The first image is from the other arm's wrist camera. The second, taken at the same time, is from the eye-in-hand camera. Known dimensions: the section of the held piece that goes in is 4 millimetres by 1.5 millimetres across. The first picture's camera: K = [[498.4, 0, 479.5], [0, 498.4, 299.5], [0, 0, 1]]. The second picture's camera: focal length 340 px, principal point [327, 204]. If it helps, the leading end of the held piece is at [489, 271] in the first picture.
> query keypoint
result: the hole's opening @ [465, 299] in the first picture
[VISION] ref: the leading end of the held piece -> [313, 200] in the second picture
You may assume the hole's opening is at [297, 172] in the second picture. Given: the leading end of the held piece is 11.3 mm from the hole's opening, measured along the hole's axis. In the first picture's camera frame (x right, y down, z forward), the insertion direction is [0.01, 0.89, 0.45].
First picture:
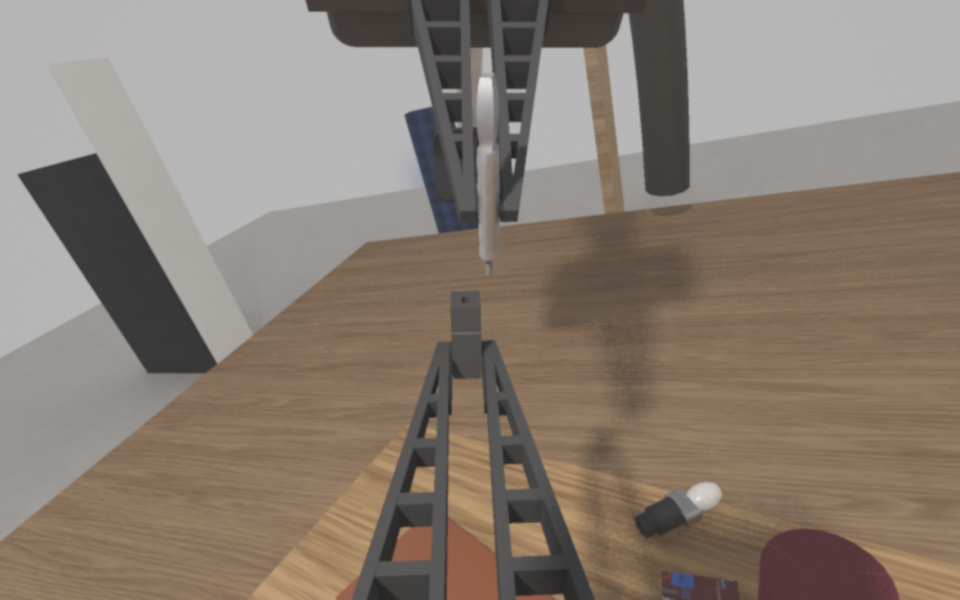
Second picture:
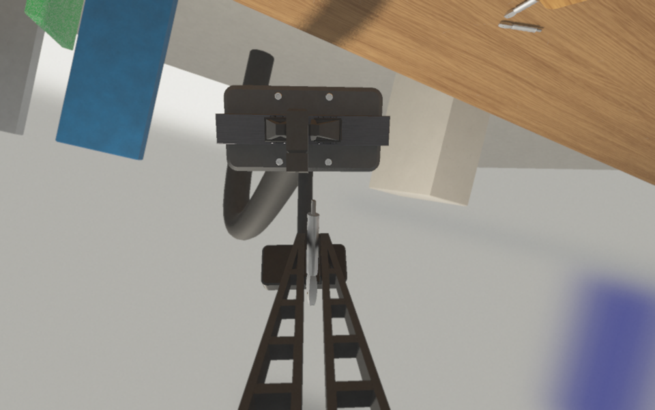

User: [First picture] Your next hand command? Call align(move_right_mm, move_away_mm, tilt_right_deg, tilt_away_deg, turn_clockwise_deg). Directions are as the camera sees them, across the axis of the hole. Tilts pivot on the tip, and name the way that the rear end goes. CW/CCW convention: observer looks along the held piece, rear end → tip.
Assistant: align(-6.6, 7.1, 1, 9, -12)
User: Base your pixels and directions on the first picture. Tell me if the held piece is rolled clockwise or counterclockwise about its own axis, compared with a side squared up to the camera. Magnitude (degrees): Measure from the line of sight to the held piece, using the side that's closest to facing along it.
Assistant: Hard to tell from this view: probably between 34.0° clockwise and 3.0° clockwise. A closer look or another angle would help.
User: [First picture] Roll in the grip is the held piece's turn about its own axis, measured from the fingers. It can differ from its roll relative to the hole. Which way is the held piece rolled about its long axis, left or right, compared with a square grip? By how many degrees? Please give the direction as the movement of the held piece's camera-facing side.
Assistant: Hard to tell from this view: somewhere between 21.0° left and 9.0° right. A closer look or another angle would help.
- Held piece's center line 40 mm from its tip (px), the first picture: [487, 111]
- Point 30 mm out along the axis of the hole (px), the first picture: [462, 193]
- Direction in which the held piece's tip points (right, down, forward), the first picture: [0.02, 0.81, 0.59]
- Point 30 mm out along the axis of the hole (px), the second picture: [297, 247]
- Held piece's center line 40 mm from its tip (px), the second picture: [311, 288]
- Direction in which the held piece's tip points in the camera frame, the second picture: [0.03, -0.98, -0.21]
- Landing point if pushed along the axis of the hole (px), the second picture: [313, 173]
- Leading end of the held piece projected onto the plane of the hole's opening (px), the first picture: [489, 310]
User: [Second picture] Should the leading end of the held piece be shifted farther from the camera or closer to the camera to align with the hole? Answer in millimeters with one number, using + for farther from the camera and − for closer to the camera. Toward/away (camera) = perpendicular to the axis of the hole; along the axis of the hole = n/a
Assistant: -7
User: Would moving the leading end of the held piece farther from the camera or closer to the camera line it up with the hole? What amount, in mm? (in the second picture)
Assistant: Closer, 7 mm
